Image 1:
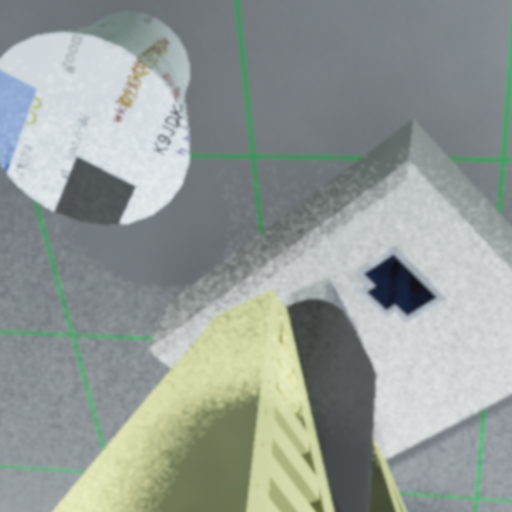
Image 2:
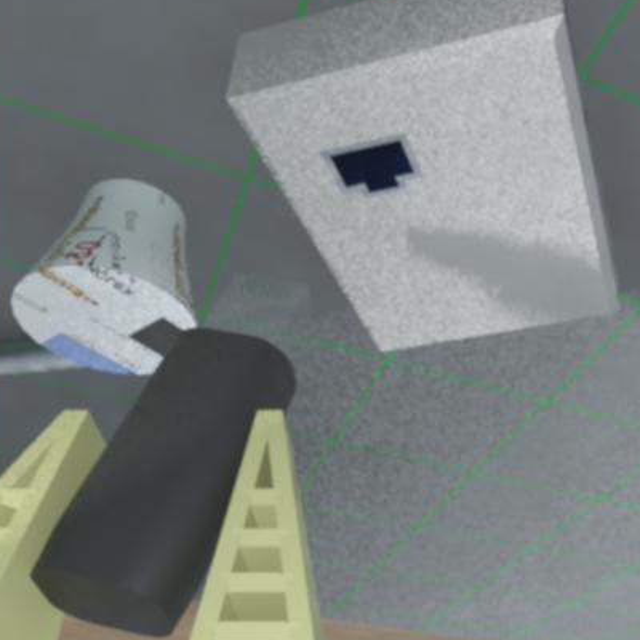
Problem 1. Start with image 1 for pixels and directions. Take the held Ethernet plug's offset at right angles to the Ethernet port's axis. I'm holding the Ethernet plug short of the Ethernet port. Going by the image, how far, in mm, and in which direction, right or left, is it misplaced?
11 mm, left

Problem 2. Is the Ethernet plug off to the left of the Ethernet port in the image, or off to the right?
It's off to the left.

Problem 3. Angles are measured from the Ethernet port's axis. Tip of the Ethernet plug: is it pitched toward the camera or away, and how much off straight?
Away, 16°

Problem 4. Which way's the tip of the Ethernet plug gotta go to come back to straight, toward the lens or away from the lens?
Toward

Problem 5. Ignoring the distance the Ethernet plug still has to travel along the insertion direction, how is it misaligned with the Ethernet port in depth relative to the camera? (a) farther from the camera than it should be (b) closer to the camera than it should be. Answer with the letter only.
b

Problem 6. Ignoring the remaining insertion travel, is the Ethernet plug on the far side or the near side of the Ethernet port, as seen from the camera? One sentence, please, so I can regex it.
It is on the near side.

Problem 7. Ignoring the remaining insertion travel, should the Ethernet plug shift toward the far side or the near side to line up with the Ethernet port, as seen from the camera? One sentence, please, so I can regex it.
It should shift toward the far side.

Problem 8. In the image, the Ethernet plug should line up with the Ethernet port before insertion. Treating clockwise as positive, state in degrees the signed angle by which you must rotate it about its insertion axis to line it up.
-15°
